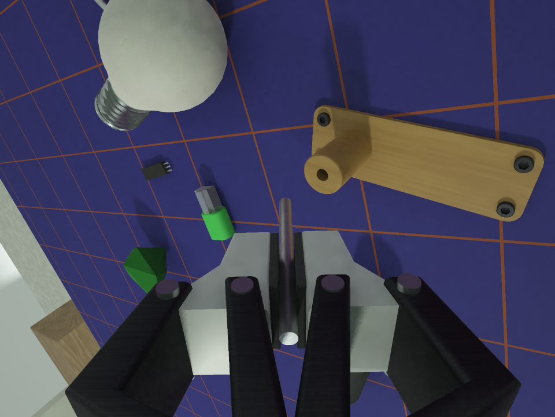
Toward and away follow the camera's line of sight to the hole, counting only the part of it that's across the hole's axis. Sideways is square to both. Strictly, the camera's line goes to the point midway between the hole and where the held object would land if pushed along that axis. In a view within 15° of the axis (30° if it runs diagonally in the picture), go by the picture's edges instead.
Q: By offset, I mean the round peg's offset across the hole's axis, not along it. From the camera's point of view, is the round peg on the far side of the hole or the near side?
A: The far side
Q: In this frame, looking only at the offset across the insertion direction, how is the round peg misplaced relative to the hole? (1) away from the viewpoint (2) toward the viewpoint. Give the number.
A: 1
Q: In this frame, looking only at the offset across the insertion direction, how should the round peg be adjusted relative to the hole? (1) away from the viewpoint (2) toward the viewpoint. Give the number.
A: 2
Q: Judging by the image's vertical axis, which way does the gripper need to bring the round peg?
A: Down
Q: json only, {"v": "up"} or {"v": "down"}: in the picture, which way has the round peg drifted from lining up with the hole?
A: {"v": "up"}
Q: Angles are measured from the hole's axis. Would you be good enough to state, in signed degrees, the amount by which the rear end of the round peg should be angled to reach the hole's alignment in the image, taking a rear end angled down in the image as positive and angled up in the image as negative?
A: -23°
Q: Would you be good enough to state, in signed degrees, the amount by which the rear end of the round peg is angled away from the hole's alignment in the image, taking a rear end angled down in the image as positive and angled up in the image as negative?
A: +23°
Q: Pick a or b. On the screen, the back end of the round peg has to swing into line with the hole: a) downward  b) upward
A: b
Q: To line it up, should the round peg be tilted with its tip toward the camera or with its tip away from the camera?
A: Tilt it 25° with its tip toward the camera.
